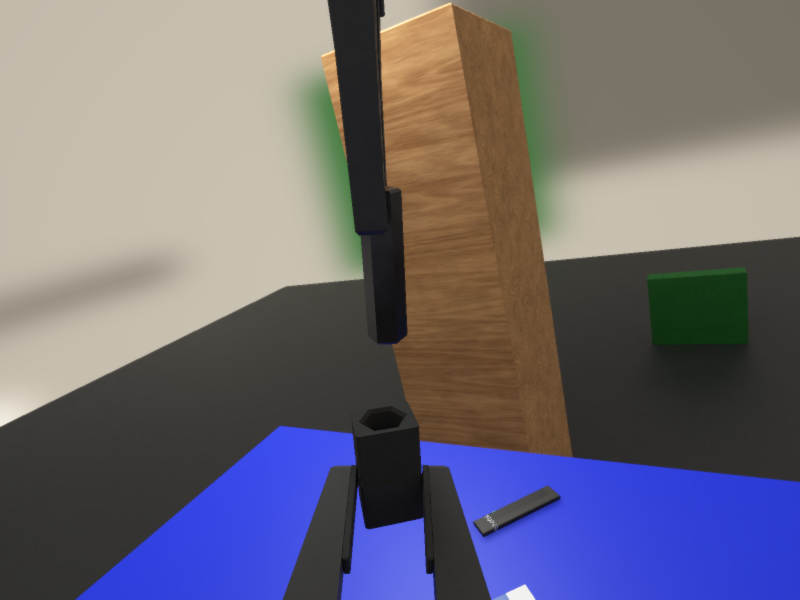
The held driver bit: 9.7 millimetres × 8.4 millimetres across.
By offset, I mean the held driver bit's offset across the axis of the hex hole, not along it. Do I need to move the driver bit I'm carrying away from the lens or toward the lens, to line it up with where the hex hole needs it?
I need to move it toward the lens.
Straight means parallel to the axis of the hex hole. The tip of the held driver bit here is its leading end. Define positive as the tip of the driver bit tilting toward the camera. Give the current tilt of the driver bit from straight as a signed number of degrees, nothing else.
-6
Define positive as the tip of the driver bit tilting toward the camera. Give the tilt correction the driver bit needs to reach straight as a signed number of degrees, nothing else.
6
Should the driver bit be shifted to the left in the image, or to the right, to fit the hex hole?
It should be shifted to the left.
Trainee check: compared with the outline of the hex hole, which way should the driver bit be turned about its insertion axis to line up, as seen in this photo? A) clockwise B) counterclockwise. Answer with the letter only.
B
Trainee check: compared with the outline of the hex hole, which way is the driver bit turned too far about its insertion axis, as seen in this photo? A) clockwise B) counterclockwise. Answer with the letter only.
A
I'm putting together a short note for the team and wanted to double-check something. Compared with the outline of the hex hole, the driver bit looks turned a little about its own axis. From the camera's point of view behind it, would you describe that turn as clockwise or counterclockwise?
Clockwise
